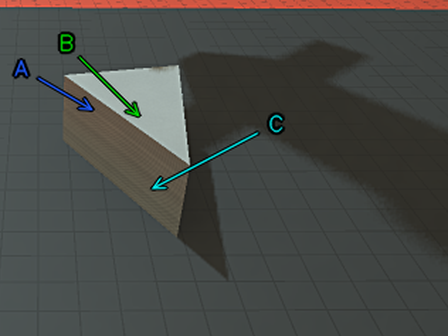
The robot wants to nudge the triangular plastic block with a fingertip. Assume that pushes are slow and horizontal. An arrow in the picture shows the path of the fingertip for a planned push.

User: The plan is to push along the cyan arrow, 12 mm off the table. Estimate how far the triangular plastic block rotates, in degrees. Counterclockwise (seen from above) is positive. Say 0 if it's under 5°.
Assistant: -28
